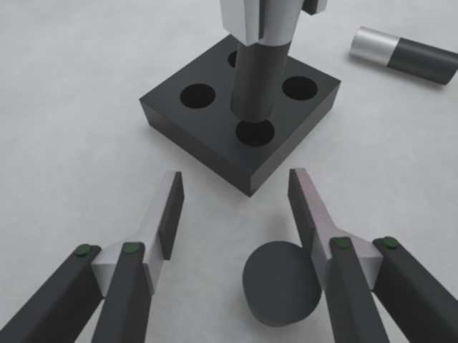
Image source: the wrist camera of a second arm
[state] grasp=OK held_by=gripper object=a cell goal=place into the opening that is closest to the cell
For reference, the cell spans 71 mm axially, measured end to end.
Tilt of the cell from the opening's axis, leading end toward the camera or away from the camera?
Toward

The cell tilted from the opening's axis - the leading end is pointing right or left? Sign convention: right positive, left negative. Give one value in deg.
-8

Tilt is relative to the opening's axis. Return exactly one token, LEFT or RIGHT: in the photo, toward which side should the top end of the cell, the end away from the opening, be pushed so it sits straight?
LEFT

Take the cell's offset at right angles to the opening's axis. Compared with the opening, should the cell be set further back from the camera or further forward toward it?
Further forward

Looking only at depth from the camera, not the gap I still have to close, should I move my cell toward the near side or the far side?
Toward the near side.

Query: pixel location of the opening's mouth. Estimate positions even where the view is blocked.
(255, 131)

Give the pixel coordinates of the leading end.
(250, 108)

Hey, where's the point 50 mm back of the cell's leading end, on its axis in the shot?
(271, 8)

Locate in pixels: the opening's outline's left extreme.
(235, 130)

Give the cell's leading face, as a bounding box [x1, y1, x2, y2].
[230, 94, 270, 123]

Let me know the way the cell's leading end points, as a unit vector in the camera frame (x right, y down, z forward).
[-0.12, 0.57, 0.81]

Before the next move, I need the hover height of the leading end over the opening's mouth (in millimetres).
14.2 mm

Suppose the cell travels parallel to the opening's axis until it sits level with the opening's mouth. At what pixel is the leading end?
(250, 126)

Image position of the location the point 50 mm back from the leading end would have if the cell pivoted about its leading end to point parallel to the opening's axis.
(252, 10)
